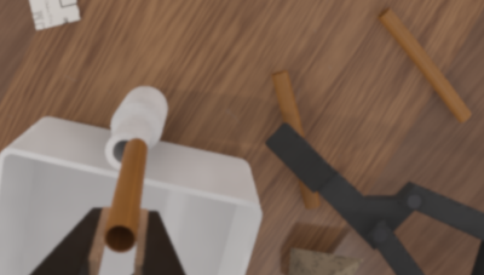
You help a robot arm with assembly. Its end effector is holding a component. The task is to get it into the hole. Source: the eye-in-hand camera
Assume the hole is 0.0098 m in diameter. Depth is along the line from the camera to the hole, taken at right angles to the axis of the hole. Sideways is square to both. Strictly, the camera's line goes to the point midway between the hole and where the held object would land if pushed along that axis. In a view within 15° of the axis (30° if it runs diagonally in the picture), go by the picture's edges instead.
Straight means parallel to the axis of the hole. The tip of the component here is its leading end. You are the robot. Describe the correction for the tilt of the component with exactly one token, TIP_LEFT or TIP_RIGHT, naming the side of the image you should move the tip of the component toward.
TIP_RIGHT
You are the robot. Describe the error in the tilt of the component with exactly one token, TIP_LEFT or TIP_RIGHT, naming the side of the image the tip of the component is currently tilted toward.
TIP_LEFT
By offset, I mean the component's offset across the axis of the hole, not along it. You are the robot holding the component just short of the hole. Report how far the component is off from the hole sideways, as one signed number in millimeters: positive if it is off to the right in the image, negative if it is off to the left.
+4 mm
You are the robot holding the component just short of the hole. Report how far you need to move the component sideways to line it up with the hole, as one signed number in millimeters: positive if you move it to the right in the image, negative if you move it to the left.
-4 mm
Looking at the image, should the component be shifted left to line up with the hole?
Yes
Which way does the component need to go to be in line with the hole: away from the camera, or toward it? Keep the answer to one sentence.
It needs to go away from the camera.
